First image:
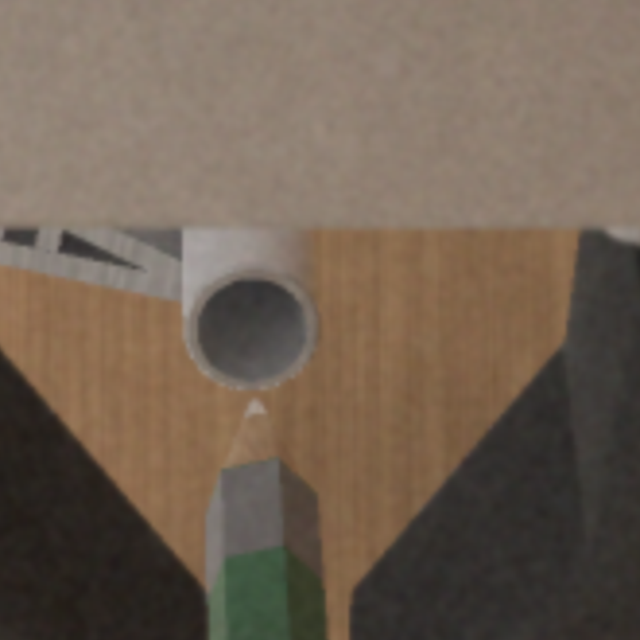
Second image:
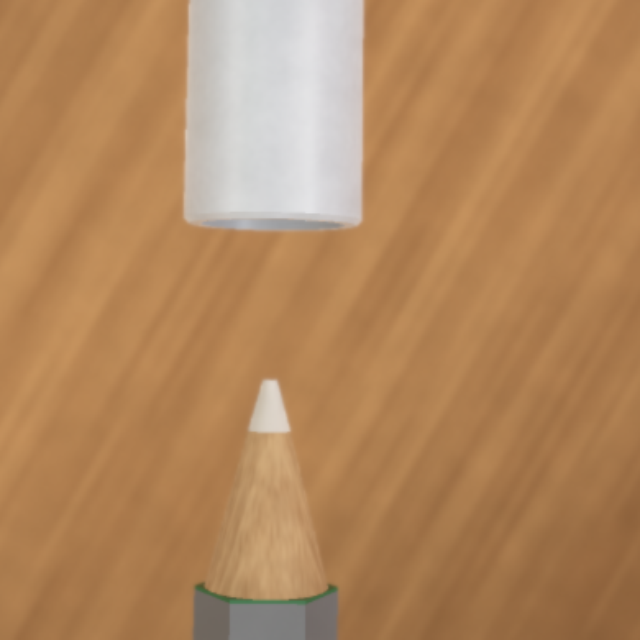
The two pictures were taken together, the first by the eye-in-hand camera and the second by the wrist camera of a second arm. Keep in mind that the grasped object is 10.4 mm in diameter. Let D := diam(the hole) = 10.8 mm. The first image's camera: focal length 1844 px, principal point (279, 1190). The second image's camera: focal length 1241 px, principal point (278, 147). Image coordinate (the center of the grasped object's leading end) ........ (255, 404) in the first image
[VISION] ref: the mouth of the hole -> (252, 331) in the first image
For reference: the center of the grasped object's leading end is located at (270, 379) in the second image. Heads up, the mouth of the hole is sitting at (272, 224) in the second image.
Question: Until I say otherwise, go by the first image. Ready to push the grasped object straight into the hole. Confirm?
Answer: Yes. It's lined up and straight, so slide it straight in.
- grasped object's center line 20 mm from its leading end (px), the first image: (262, 545)
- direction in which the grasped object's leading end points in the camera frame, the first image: [-0.04, -0.84, 0.53]
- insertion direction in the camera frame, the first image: [-0.04, -0.84, 0.54]
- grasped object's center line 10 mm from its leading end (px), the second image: (267, 519)
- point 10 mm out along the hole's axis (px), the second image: (270, 360)
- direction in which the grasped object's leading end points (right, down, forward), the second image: [0.02, -0.99, 0.14]
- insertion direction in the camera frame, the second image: [0.02, -0.99, 0.14]
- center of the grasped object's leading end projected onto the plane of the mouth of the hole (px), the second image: (272, 224)
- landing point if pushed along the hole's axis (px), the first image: (252, 331)
